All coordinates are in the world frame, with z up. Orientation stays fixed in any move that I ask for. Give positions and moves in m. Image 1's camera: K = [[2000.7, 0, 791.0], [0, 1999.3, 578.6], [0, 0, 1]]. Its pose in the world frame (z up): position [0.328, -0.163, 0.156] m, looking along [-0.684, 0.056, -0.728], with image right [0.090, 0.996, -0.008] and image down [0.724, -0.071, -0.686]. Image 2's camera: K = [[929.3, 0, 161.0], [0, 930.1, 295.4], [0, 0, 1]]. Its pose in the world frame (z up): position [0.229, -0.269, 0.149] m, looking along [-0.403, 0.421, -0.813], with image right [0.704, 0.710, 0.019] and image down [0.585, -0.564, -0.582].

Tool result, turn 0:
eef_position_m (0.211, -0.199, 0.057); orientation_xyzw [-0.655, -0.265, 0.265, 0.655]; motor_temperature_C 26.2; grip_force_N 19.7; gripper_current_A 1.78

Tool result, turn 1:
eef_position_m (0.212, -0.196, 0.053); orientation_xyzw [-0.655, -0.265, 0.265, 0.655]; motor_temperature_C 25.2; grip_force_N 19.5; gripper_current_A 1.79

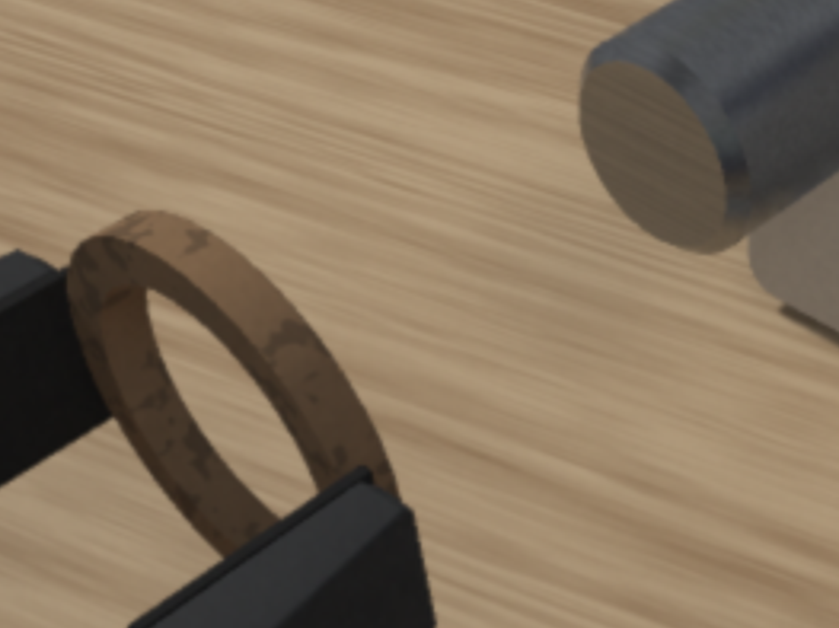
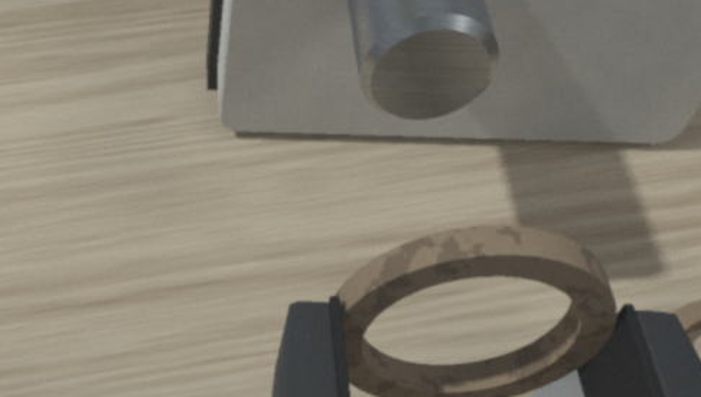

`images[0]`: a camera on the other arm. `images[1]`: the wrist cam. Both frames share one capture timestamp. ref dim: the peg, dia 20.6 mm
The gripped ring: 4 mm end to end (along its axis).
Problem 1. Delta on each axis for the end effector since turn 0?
(0.001, 0.003, -0.004)
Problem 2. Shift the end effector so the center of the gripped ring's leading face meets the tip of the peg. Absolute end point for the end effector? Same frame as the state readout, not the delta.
(0.184, -0.165, 0.054)
